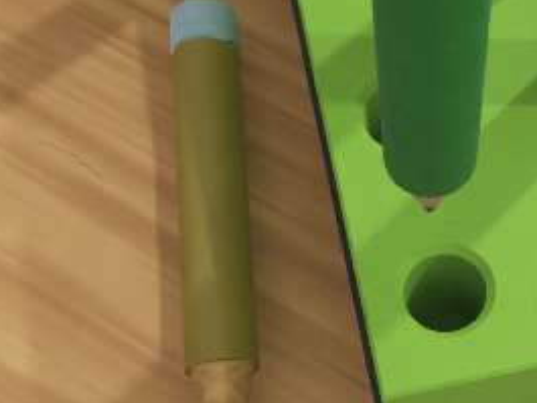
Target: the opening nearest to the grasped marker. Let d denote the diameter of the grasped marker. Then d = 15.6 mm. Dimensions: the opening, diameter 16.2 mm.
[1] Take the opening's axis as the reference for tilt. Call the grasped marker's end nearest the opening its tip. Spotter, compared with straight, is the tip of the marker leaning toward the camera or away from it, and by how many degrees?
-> Away from the camera, 2°
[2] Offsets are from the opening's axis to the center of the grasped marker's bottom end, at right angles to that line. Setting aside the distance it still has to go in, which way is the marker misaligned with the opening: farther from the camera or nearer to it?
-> Farther
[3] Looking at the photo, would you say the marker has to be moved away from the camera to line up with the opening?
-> No
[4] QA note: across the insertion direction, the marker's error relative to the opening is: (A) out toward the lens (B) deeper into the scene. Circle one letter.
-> B
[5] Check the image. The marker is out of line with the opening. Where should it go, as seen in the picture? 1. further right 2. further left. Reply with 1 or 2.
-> 1
